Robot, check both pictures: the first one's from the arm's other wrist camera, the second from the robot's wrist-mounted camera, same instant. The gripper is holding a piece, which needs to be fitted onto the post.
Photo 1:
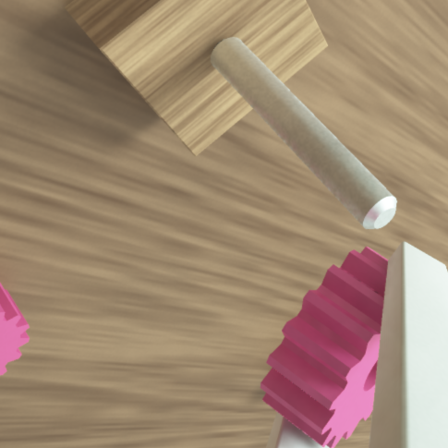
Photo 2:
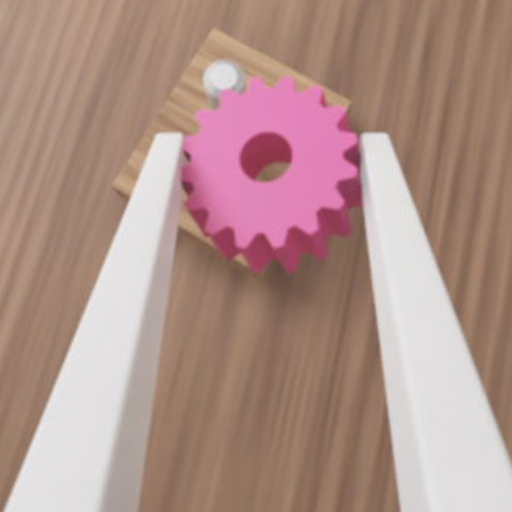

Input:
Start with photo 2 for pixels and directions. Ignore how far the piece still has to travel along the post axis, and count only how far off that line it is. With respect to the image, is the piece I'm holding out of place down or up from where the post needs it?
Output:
down
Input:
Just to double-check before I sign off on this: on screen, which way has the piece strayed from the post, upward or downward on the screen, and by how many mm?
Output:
Downward, 26.3 mm
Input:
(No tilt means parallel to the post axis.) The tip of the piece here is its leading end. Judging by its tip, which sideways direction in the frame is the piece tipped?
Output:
Right
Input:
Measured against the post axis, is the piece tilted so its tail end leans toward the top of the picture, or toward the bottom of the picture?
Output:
Up
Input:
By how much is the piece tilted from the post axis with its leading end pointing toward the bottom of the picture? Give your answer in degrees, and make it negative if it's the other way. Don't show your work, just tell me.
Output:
11
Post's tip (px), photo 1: (384, 218)
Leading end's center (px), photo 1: (320, 325)
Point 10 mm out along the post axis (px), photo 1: (416, 251)
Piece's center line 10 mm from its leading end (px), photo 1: (365, 357)
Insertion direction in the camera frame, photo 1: [-0.62, -0.61, 0.49]
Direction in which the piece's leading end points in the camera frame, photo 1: [-0.80, -0.47, 0.37]
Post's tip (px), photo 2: (223, 76)
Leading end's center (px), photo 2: (278, 186)
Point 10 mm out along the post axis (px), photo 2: (221, 60)
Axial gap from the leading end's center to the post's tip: 15.2 mm
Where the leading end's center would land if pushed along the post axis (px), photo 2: (278, 202)
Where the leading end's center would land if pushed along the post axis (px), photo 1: (271, 266)
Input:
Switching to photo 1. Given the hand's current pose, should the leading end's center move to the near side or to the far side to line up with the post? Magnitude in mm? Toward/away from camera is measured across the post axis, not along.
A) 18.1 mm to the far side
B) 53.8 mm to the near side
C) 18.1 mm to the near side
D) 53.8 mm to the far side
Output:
A
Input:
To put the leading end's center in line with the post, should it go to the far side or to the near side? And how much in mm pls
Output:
Far side, 18.1 mm
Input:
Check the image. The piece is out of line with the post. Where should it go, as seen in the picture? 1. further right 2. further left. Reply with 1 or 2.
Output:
1
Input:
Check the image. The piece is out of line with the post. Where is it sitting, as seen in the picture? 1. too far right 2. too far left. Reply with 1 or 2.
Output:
2
